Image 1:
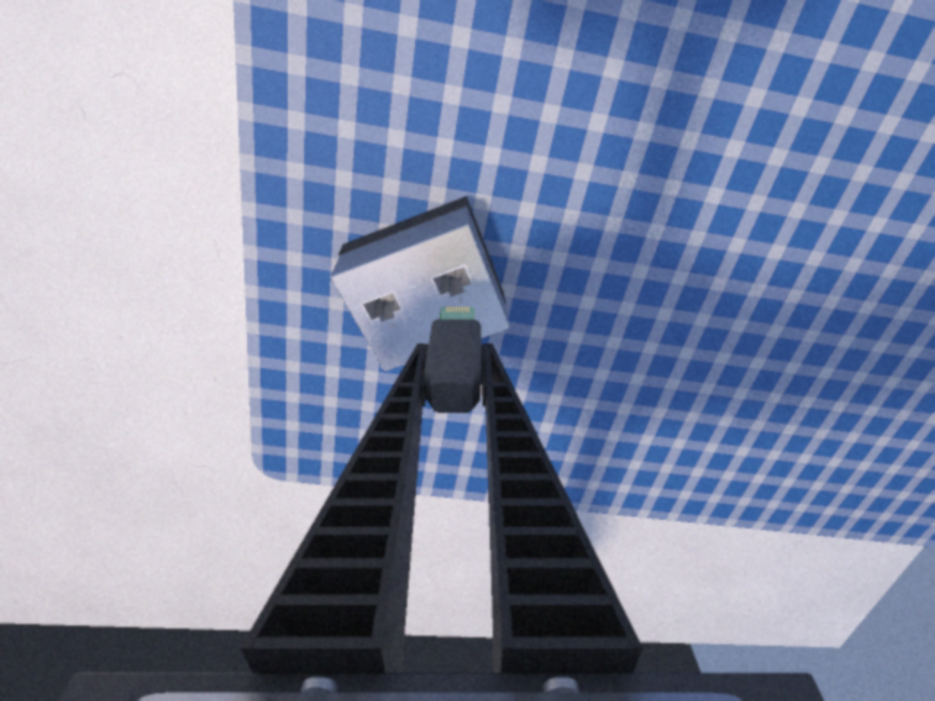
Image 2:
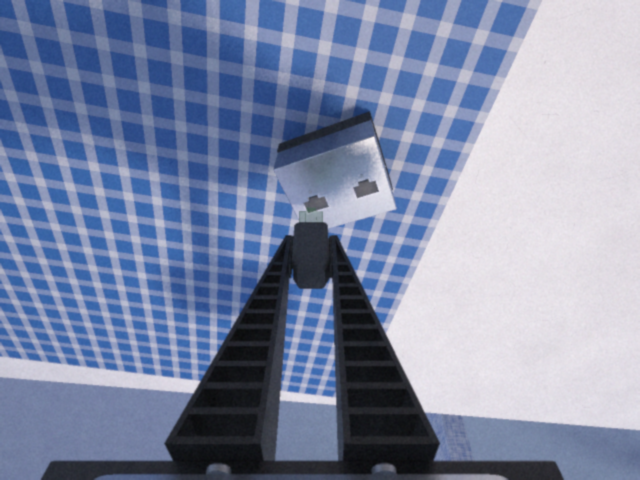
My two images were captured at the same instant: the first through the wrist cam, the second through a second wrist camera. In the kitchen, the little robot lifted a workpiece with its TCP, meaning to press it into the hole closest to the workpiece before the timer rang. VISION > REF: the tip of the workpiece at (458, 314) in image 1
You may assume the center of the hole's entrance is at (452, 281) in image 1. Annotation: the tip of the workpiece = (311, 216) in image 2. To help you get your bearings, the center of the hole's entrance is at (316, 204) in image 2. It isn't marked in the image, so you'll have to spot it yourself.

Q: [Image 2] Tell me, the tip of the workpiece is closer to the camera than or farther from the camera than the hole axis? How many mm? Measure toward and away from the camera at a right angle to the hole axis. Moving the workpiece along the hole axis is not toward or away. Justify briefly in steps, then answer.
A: Image 2: tip at (311, 216), hole at (316, 204)
Image 1: tip at (458, 314), hole at (452, 281)
Let g be the gap along the axis, d the offset away from image 2's camera, and s the offset to the right in image 2
s ≈ -2.2 mm
In image 2 it looks 5.9 mm out along the axis: 0.55 g + 0.84 d + 0.01 s = 5.9
In image 1 it looks 11.4 mm out along the axis: 0.42 g - 0.9 d - 0.07 s = 11.4
Solving: g = 17.4 mm, d = -4.4 mm
=> 4.4 mm closer
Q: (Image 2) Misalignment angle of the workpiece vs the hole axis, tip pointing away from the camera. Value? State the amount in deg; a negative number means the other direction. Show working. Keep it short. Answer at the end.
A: If it were straight, the workpiece would be seen about 35° from end-on
It's seen about 34° from end-on
Its back end leans 35 - 34 = 1° closer to the camera, so its tip points farther from the camera
=> 1
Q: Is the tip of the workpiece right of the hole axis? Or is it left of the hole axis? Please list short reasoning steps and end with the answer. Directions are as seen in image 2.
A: Tip at (311, 216), hole at (316, 204)
Gap along the axis ≈ 17.4 mm
Pushed straight in, it lands at (312, 197)
Its miss has a component of 4.1 px left
Scale that way ≈ 1.85 px/mm
Offset = 4.1 / 1.85 = 2.2 mm
=> left
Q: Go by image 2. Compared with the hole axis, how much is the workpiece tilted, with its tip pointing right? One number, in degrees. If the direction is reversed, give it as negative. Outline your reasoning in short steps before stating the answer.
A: Tip at (311, 216)
30 mm back along its center line: (311, 254)
If it were straight, that would be at (307, 255)
The difference has a component of 3.4 px right
At about 2.29 px/mm, that's 3.4 / 2.29 = 1.5 mm
Its back end leans asin(1.5 / 30) = 3° that way, so its tip points left
=> -3
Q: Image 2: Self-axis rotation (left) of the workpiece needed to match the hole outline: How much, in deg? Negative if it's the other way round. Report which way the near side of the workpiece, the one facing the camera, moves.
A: 21
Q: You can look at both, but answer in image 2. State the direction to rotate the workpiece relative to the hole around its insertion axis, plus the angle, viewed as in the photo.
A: counterclockwise, 21°
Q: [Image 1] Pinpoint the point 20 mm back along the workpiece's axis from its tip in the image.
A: (455, 346)
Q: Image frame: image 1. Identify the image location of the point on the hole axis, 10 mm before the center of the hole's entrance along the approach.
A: (452, 293)
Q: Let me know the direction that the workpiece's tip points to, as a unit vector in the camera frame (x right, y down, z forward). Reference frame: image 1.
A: [0.02, -0.55, 0.83]
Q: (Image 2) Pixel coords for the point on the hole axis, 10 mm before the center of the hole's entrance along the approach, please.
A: (315, 215)
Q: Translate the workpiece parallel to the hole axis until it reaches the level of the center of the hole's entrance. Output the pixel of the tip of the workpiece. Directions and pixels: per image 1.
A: (457, 292)
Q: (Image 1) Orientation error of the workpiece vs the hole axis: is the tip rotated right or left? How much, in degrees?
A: 3° right
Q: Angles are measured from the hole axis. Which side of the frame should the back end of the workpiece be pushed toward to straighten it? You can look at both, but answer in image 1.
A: Right
